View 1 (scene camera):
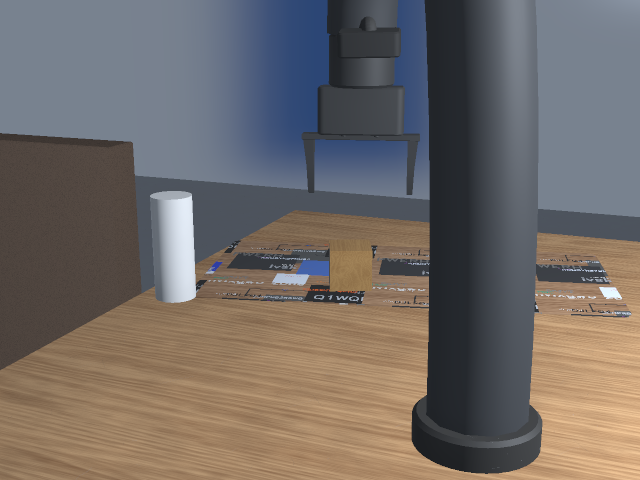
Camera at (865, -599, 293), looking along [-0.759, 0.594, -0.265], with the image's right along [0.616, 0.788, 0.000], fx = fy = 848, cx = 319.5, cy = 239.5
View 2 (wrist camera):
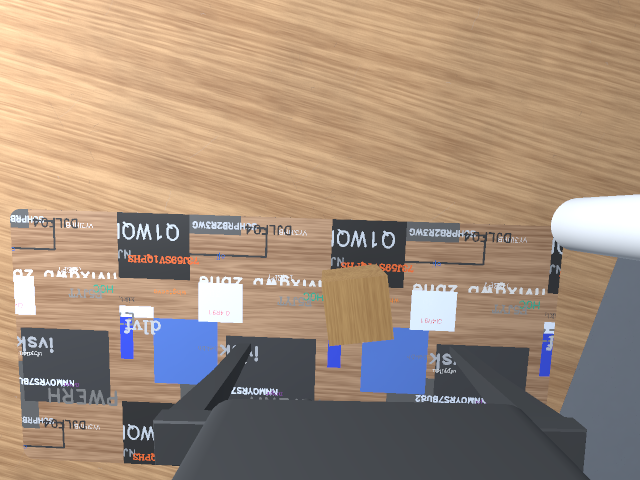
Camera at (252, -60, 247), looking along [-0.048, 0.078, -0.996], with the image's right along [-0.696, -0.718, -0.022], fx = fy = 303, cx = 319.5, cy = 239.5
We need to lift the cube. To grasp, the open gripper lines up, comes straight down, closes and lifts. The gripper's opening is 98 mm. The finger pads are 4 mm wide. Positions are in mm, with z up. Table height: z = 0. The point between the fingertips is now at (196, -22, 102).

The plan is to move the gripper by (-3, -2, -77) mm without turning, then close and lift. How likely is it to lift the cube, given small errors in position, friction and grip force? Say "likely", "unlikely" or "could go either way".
likely
